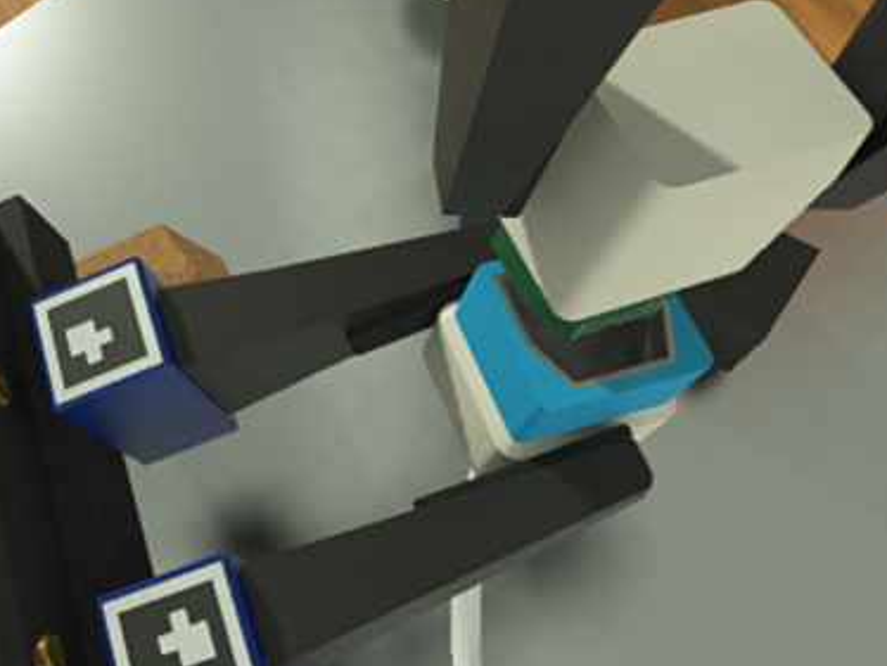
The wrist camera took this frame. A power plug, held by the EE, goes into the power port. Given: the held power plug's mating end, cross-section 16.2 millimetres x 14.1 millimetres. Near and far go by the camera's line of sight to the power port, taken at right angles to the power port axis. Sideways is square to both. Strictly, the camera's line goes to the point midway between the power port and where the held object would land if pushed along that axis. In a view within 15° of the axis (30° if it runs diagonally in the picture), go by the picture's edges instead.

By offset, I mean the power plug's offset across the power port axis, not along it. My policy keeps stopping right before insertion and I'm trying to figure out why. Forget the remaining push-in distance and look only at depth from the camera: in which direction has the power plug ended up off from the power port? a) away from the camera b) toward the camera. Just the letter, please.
a
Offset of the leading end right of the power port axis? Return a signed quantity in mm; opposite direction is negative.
-4
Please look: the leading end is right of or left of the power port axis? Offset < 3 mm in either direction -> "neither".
Left
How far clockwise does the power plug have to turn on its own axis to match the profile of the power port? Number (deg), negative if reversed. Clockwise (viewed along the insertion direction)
2
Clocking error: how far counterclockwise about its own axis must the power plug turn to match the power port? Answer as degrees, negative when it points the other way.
-2
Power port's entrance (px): (592, 314)
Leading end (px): (580, 275)
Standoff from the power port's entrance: 2 mm
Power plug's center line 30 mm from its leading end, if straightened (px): (707, 104)
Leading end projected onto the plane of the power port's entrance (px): (574, 283)
